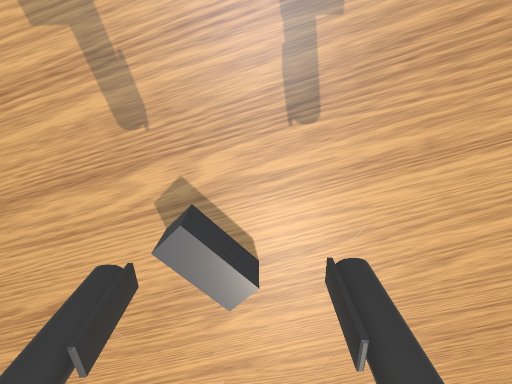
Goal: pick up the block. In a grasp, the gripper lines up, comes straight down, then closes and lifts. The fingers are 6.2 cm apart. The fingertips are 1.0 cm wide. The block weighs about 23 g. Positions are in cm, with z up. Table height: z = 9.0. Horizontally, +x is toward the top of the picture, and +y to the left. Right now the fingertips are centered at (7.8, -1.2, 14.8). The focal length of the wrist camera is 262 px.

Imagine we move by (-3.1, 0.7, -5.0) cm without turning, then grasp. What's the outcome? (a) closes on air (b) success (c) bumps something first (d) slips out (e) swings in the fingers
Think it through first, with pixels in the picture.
Open fingertips: (171, 258) and (284, 255)
Their height above the table: 0.8 cm
Way in: clear.
The fingers overlap it by 1.5 cm from their tips.
Width at the pads: 3.1 cm
Once gripped, the pads press on it about 5° from head-on.
Weight: about 23 g
Center of mass: (210, 257), 0.3 cm horizontally from the middle of where it's gripped
The pads can hold that.
Answer: b
